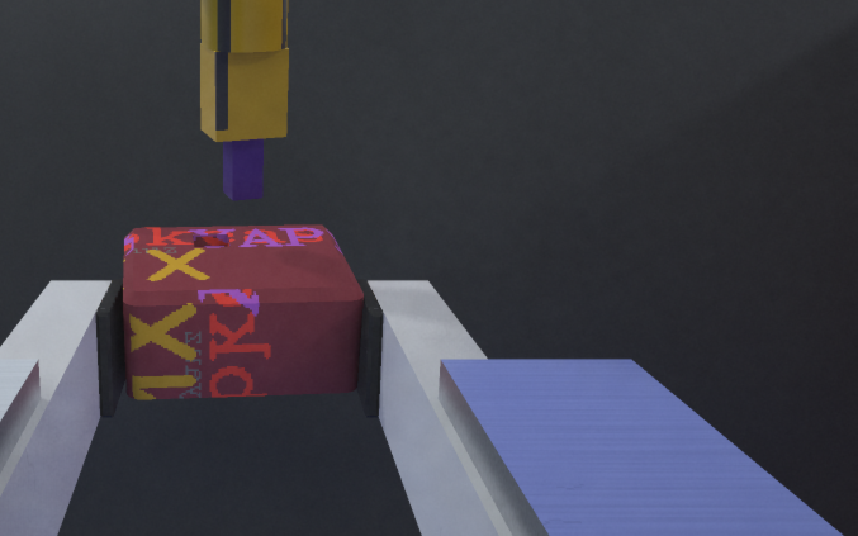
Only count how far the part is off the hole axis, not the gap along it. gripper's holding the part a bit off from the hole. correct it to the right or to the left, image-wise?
to the left

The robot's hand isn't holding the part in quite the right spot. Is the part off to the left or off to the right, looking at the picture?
It's off to the right.
